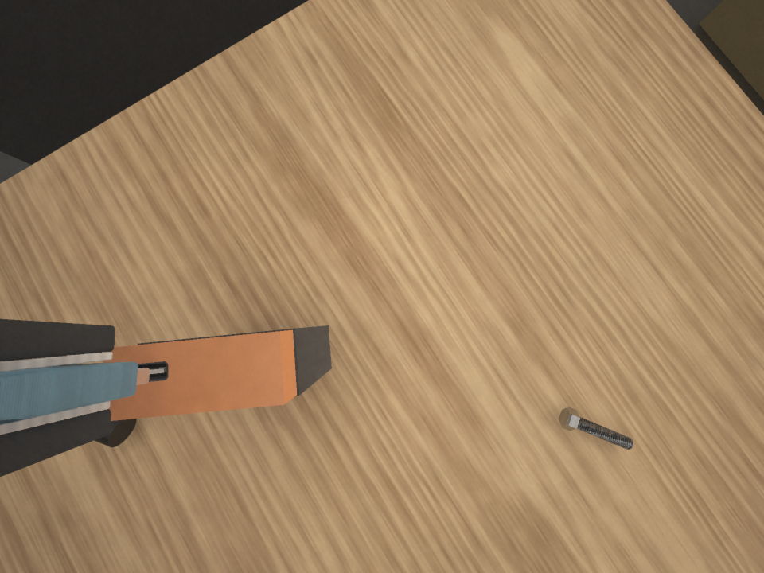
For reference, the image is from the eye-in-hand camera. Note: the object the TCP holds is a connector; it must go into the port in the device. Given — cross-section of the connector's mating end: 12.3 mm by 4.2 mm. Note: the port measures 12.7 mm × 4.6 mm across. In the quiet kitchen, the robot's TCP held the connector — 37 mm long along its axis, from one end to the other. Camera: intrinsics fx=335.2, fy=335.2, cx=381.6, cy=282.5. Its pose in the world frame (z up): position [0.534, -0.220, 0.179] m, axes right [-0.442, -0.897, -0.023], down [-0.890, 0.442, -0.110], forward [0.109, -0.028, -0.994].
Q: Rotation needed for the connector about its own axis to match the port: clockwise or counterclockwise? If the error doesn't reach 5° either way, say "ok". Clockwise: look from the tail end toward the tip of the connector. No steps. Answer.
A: ok
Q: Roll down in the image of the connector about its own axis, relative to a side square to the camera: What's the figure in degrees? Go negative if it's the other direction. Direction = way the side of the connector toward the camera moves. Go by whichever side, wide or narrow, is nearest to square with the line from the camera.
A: 6
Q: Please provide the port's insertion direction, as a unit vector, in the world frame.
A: [0.00, 0.00, -1.00]
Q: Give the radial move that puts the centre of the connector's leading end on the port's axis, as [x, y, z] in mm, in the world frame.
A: [0.0, 0.0, 0.0]
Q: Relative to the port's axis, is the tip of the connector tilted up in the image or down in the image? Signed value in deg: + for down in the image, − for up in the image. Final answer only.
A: 3
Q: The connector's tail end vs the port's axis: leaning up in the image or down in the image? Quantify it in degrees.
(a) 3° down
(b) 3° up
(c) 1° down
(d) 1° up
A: b
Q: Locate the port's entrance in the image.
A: (145, 372)
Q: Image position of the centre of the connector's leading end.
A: (128, 376)
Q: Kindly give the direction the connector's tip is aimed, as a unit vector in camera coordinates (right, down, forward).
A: [0.03, 0.17, 0.99]
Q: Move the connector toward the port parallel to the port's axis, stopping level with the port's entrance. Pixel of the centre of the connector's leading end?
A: (145, 372)
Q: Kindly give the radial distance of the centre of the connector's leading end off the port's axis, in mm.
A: 0.0 mm
